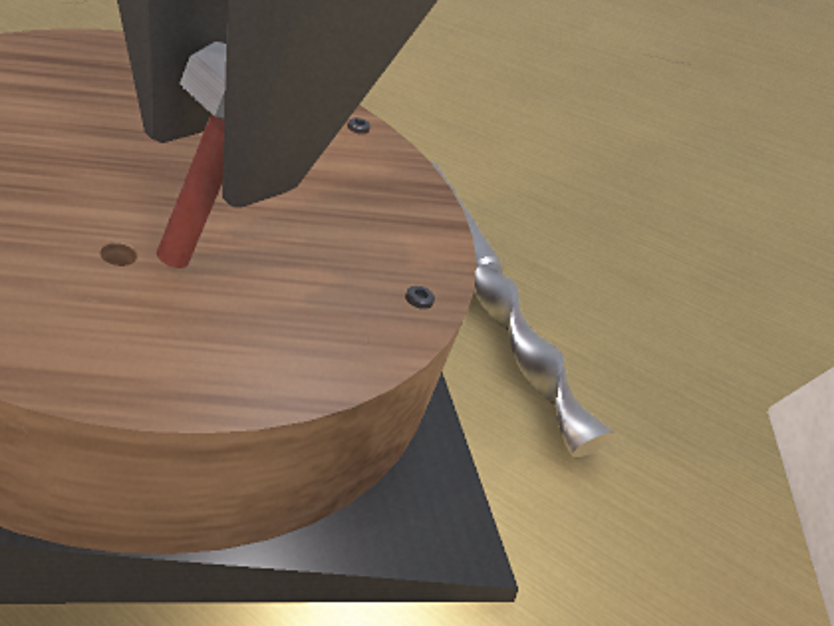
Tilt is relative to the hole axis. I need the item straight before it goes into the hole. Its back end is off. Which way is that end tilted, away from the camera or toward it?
Away from the camera.

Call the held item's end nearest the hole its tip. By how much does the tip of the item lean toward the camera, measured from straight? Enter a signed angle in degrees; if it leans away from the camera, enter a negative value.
4.8°

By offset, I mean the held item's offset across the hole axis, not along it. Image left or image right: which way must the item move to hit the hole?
Image left

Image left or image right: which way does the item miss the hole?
Image right

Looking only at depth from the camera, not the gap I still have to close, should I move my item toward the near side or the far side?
Toward the far side.

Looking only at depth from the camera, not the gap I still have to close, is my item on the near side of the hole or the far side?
It's on the near side.

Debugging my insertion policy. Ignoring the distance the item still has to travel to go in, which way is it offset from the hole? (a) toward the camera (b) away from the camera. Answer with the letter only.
a

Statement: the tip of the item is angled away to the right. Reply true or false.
false

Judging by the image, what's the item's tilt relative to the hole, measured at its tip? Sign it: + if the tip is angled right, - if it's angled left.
-9.8°

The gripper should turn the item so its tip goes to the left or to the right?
So the tip goes to the right.
